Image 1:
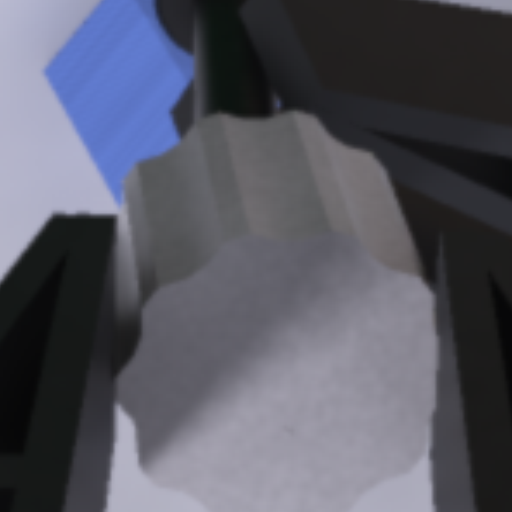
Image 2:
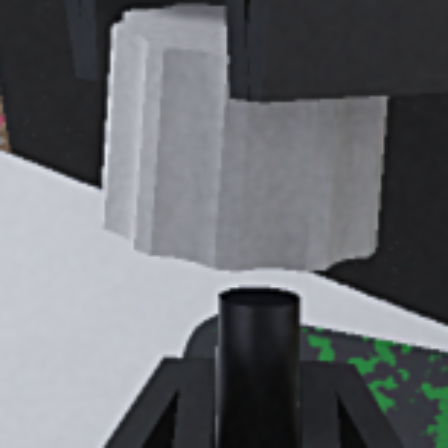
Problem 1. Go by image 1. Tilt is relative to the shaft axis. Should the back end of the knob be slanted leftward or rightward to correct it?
It should be slanted leftward.
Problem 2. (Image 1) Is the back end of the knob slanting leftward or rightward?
It slants rightward.
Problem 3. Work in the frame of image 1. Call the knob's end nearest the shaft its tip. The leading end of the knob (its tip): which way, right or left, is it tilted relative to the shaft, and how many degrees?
Left, 6°
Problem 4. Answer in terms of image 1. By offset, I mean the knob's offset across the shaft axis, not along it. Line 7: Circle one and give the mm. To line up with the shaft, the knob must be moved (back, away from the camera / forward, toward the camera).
Forward, toward the camera, 2.2 mm
